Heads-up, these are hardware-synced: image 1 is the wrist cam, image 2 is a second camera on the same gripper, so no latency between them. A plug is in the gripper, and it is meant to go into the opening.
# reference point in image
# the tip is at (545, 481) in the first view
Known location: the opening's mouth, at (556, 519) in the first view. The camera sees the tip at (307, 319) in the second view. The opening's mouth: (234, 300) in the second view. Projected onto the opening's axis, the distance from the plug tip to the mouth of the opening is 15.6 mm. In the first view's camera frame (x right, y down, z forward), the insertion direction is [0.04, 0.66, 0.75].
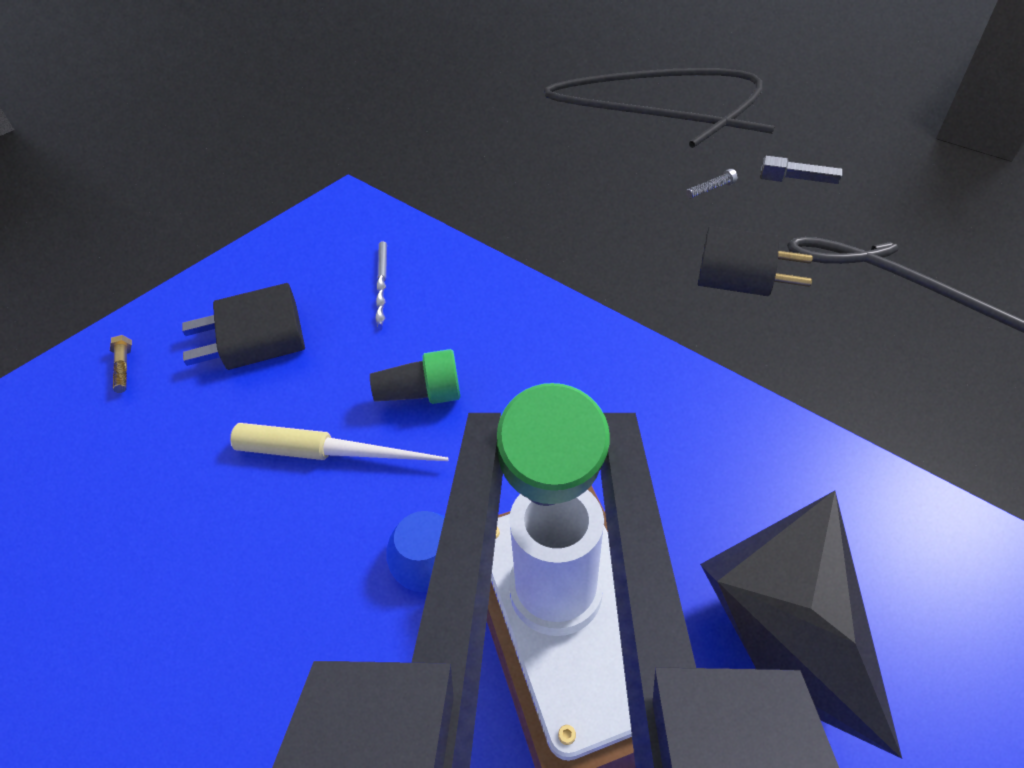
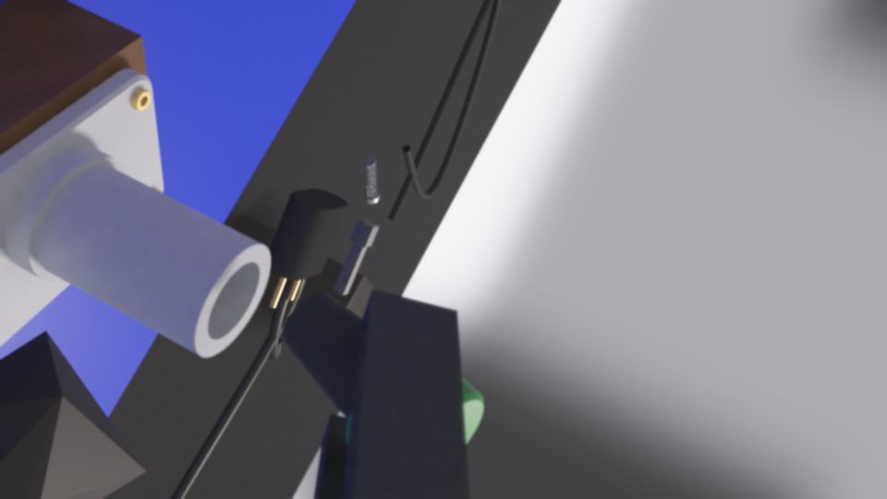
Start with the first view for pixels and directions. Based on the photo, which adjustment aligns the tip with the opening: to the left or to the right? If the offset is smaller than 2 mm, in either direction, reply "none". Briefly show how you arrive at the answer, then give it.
Tip at (545, 481), opening at (556, 519)
Gap along the axis ≈ 15.6 mm
Pushed straight in, it lands at (545, 512)
Its miss has a component of 10.6 px to the left
Scale that way ≈ 3.62 px/mm
Offset = 10.6 / 3.62 = 2.9 mm
Answer: right
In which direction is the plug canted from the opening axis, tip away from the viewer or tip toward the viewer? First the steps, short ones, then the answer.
If it were straight, the plug would be seen about 33° from end-on
It's seen about 15° from end-on
Its rear end leans 33 - 15 = 18° toward the viewer, so its tip points away from the viewer
Answer: away
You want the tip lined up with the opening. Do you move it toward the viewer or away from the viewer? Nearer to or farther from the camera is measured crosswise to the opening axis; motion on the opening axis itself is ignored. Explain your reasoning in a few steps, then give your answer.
The first view: tip at (545, 481), opening at (556, 519)
The second view: tip at (307, 319), opening at (234, 300)
Let g be the gap along the axis, d the offset away from the first view's camera, and s the offset to the right in the first view
s ≈ -2.9 mm
In the first view it looks 9.7 mm out along the axis: 0.5 g + 0.86 d + 0.01 s = 9.7
In the second view it looks 14.5 mm out along the axis: 0.93 g + 0.29 d + 0.23 s = 14.5
Solving: g = 15.6 mm, d = 2.2 mm
Answer: toward
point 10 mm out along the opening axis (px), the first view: (556, 499)
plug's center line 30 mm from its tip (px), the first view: (551, 446)
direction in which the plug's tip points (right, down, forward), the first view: [0.00, 0.38, 0.92]
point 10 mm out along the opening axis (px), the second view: (275, 322)
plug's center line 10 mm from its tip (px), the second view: (339, 349)
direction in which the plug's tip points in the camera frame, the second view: [-0.70, -0.56, 0.44]
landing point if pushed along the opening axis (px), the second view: (243, 285)
